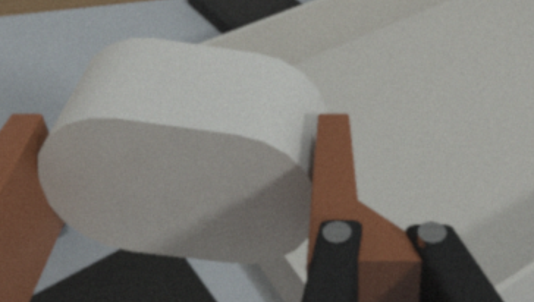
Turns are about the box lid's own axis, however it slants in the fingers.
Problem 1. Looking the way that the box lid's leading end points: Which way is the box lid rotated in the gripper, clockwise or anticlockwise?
Clockwise
